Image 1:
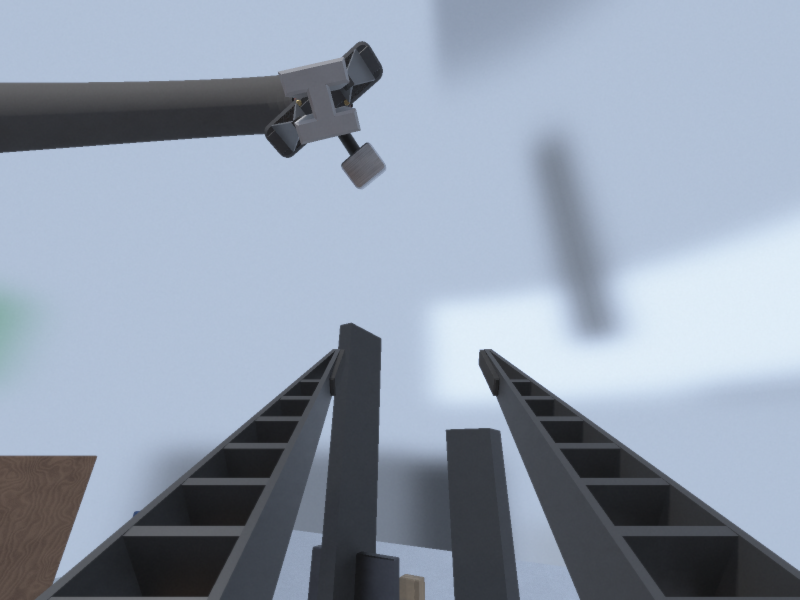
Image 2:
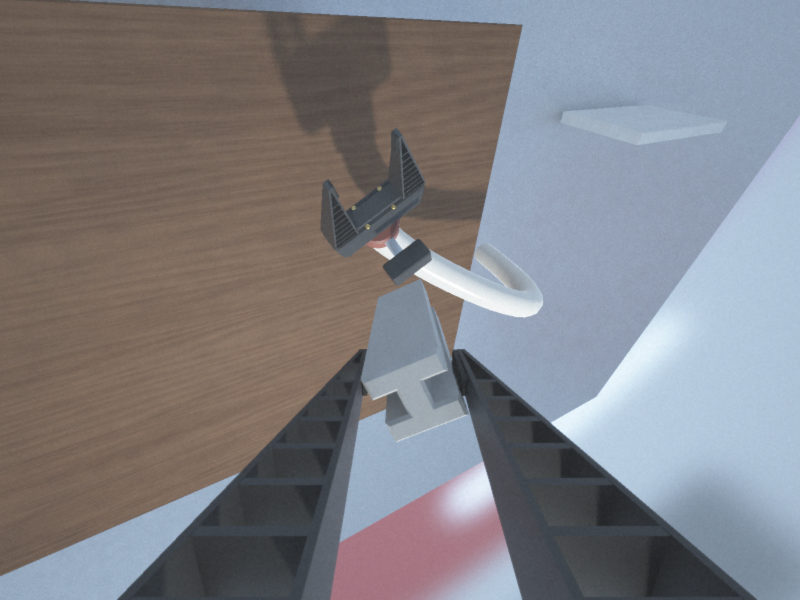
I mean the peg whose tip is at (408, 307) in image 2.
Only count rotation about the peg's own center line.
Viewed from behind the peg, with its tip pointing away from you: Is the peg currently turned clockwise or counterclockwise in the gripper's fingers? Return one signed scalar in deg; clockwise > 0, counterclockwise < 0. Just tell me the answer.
-24.7
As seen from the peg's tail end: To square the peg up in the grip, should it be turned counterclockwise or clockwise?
Clockwise
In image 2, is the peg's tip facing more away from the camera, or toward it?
Away
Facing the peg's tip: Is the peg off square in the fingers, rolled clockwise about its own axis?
Yes
